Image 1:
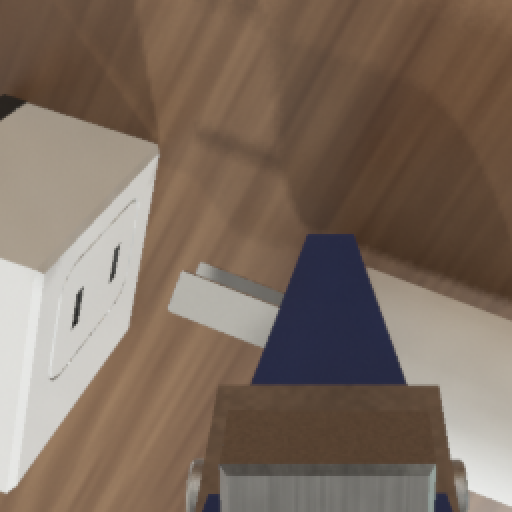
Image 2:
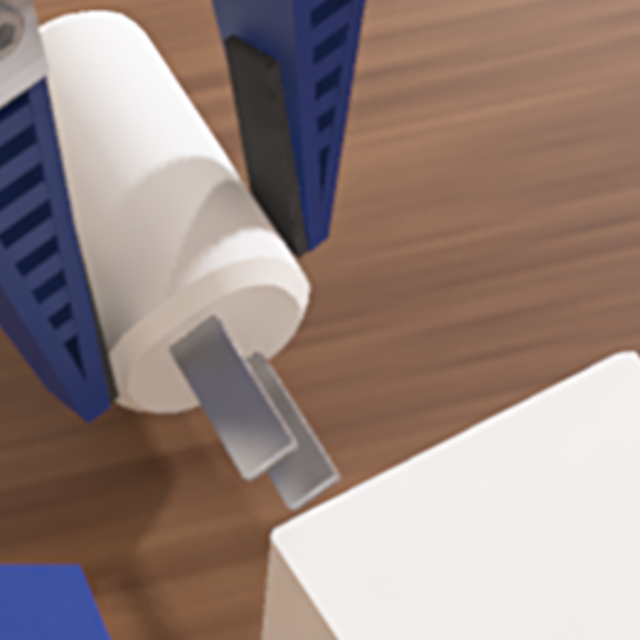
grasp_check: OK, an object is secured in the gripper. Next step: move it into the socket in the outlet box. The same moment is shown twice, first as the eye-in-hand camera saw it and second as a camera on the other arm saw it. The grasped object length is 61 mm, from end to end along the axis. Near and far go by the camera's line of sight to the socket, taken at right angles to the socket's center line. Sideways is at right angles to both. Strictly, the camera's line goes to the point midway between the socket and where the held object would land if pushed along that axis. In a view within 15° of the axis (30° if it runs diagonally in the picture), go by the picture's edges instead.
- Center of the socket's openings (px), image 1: (96, 284)
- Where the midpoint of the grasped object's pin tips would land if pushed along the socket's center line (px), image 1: (108, 258)
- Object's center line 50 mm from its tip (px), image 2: (89, 144)
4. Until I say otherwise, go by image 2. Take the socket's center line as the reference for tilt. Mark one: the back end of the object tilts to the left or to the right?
right
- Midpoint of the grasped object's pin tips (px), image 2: (295, 480)
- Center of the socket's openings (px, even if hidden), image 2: (394, 555)
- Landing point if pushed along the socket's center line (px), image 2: (365, 583)
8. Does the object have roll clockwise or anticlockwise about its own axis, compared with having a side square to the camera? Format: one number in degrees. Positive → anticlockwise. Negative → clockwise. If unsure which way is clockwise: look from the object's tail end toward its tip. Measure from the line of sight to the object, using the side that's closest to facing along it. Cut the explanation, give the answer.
-9.8
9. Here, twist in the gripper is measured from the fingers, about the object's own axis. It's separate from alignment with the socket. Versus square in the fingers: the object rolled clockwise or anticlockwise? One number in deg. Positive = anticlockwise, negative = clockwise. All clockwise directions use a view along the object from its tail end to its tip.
-26.7
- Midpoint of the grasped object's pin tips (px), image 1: (185, 284)
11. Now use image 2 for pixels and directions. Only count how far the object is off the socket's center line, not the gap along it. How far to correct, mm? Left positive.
-4.0 mm
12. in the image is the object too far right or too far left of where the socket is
too far left
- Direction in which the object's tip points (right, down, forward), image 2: [0.43, 0.71, -0.56]
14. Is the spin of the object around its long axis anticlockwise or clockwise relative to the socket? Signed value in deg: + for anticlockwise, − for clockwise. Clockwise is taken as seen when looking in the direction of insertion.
-27.4
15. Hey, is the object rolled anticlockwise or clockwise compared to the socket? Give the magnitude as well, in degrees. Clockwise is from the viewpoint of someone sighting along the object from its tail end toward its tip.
Clockwise, 27.4°
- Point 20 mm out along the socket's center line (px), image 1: (212, 324)
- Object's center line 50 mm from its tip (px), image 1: (480, 398)
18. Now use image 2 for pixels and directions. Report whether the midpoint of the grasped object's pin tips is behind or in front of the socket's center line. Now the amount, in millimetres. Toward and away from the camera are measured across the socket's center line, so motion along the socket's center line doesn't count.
Behind, 1.9 mm
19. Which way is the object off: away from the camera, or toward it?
away
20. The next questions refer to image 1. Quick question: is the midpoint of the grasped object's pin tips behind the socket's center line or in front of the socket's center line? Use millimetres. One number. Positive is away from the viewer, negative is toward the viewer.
0.4
